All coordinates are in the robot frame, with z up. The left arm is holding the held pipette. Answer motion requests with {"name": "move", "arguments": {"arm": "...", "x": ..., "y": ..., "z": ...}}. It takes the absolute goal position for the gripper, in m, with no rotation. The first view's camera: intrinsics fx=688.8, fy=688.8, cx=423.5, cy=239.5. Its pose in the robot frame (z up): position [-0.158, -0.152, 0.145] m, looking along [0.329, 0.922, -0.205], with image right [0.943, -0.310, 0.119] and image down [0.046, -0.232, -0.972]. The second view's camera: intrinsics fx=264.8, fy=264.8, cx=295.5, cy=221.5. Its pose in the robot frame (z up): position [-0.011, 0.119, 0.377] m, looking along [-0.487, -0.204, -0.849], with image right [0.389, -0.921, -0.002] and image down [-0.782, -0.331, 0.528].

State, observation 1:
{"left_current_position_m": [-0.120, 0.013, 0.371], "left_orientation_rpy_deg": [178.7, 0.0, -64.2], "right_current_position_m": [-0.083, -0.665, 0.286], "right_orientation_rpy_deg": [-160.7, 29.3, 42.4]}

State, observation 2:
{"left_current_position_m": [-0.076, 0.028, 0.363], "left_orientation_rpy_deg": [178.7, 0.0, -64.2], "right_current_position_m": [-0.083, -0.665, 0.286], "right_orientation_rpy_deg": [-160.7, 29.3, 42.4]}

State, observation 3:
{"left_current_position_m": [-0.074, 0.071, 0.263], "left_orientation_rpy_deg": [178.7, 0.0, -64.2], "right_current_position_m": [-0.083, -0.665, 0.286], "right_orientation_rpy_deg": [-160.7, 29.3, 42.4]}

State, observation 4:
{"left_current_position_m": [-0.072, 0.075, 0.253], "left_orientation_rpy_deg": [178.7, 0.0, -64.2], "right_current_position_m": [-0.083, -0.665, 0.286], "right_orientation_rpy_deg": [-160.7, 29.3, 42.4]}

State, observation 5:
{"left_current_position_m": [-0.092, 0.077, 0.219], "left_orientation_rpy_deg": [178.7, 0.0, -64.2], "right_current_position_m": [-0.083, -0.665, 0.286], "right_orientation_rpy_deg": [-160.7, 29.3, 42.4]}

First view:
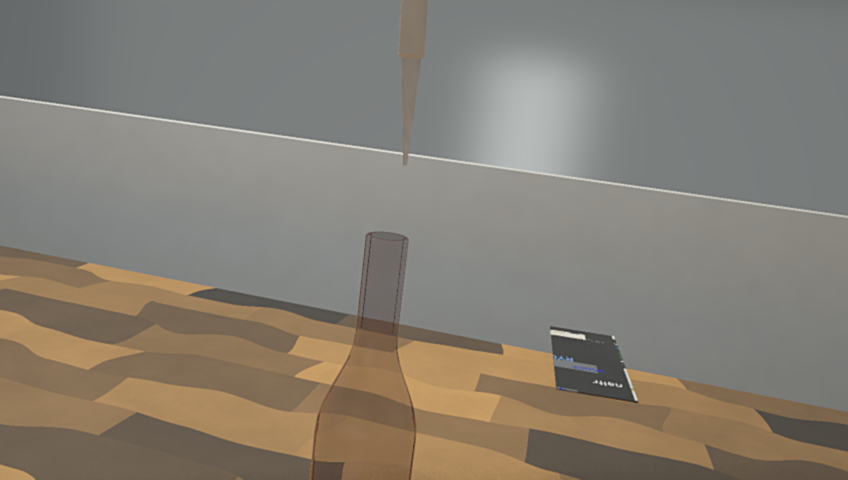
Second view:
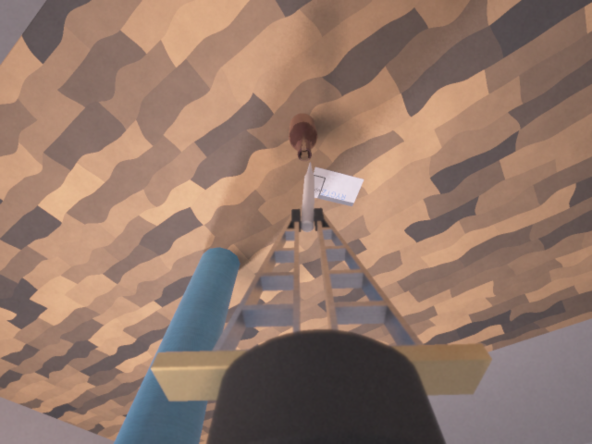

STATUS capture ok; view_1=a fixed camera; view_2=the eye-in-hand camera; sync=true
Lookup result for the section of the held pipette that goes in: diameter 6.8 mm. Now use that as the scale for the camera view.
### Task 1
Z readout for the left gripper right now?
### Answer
0.219 m
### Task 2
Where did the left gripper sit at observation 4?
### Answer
[-0.072, 0.075, 0.253]
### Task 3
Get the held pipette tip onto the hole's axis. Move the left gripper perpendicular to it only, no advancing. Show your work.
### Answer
Now at [-0.092, 0.077, 0.219]
Move by [-0.002, 0.004, 0.000]
x: -0.092 - 0.002 = -0.094
y: 0.077 + 0.004 = 0.081
z: 0.219 + 0.000 = 0.219
Final answer: {"name": "move", "arguments": {"arm": "left", "x": -0.094, "y": 0.081, "z": 0.219}}
